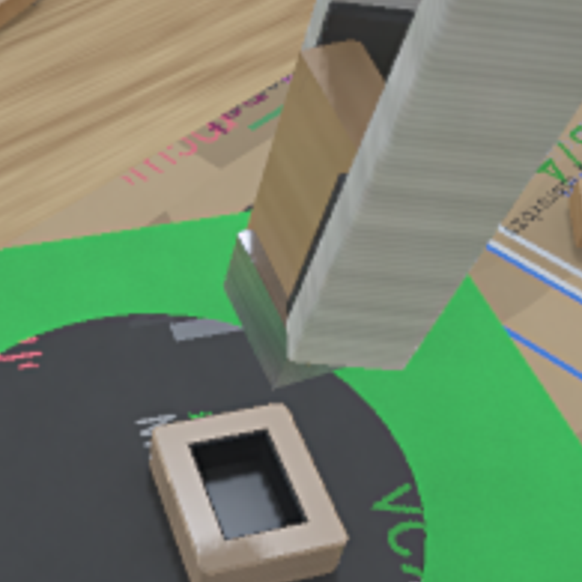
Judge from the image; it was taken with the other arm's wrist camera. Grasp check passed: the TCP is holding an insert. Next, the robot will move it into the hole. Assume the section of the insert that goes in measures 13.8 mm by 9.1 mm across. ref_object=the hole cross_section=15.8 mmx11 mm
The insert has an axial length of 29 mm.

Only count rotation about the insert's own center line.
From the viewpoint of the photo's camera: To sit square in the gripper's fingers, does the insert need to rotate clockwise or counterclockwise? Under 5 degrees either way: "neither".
Clockwise
